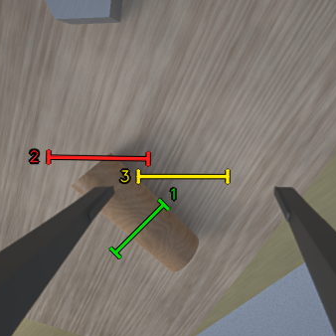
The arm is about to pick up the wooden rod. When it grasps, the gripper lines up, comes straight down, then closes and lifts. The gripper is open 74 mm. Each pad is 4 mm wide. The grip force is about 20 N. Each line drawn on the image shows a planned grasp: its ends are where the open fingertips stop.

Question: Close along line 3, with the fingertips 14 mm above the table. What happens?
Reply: A finger hits the wooden rod on the way in.
